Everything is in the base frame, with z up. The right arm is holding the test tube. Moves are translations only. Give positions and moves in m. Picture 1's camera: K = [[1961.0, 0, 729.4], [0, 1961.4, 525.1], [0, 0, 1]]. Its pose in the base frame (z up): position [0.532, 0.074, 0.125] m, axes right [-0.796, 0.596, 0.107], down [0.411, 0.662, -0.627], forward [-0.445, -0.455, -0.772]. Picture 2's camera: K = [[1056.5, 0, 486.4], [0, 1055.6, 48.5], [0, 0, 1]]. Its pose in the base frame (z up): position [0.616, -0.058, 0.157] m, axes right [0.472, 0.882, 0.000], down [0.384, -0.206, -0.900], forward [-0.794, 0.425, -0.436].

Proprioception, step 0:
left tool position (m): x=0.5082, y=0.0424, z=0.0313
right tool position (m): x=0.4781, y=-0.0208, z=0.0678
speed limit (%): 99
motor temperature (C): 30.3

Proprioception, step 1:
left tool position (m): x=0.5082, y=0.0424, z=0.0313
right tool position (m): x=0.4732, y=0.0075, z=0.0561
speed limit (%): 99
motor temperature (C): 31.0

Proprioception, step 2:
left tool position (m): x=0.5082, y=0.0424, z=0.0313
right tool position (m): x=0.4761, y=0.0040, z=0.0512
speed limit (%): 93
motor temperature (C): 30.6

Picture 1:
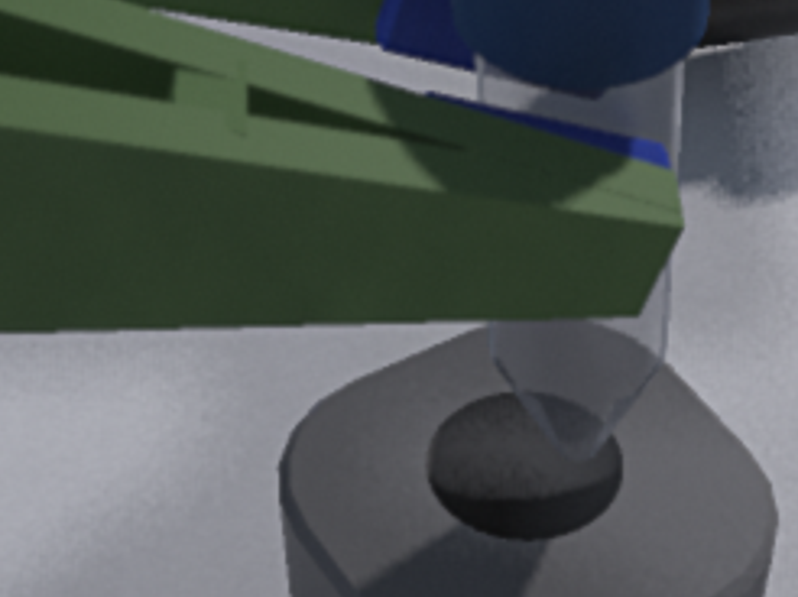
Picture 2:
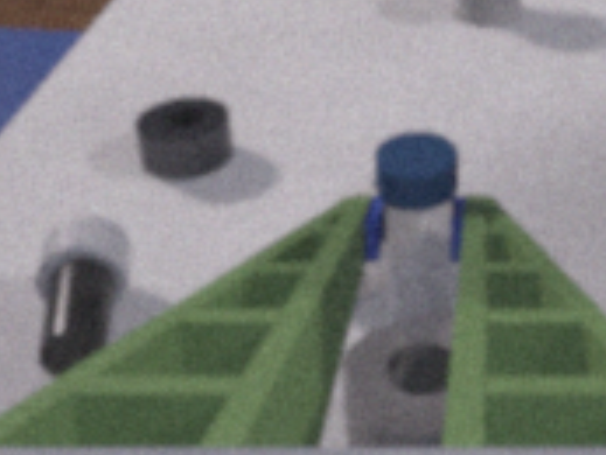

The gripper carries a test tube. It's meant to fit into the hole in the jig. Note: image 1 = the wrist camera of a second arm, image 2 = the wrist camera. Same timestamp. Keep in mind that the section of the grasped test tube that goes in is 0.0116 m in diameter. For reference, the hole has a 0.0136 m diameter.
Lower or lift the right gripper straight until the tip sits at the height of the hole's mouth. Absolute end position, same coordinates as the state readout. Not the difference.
x=0.4761, y=0.0040, z=0.0496
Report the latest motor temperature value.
30.6 C
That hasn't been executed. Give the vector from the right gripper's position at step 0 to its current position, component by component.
x=-0.0020, y=0.0248, z=-0.0166
